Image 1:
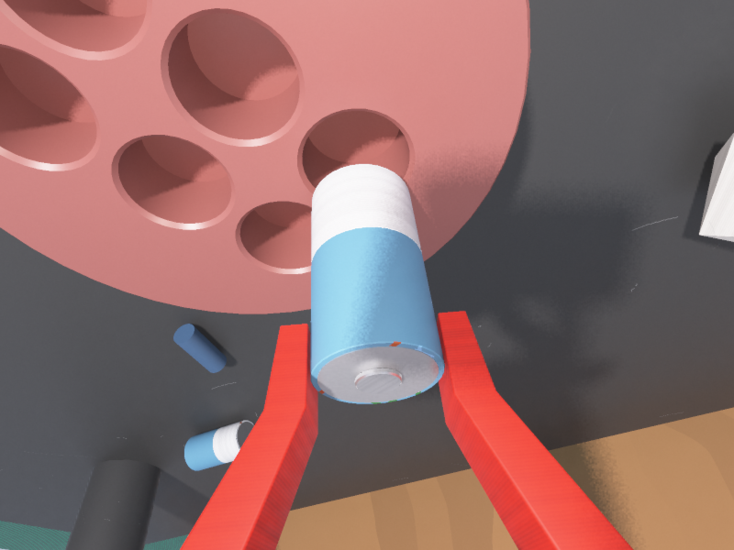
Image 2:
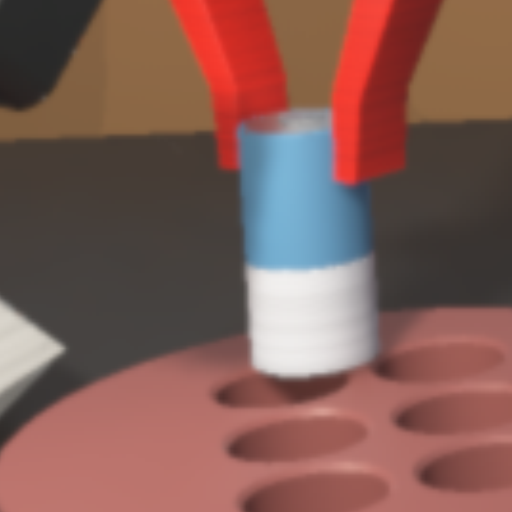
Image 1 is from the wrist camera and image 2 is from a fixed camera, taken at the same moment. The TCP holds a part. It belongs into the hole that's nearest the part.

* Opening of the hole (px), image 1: x=356, y=164
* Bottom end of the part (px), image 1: x=361, y=203
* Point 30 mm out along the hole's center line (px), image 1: x=363, y=250
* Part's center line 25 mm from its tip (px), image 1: x=368, y=277
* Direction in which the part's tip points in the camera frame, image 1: [-0.07, -0.77, 0.63]
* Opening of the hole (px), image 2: x=281, y=383
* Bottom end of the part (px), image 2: x=316, y=357
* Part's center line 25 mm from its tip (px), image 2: x=309, y=239
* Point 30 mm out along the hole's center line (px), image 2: x=268, y=241
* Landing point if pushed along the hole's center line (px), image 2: x=317, y=366
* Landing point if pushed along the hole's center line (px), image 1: x=360, y=199

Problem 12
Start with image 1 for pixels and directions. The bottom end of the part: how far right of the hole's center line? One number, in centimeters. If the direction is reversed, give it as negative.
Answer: +0.03

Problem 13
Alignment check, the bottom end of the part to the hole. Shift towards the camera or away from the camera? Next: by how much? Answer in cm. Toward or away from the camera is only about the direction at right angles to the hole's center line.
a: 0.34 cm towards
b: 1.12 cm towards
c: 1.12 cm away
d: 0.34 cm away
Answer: b

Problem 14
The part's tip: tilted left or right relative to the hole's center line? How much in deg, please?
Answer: 0.5° left

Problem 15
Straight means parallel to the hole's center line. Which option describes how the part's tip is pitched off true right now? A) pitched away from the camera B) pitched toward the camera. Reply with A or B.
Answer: B

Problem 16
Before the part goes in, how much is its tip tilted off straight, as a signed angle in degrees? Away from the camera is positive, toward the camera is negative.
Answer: -2.3°

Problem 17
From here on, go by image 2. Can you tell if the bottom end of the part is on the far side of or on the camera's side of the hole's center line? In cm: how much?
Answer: 0.84 cm to the far side

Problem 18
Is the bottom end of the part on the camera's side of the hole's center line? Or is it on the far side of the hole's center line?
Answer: Far side

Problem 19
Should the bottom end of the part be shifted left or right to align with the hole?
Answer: Left

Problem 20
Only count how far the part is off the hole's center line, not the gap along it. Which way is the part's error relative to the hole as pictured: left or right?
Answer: Right

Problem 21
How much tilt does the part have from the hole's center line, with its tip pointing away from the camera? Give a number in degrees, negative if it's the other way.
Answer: -2.0

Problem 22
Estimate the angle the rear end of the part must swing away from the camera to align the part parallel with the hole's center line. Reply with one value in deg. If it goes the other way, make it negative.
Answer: -2.0
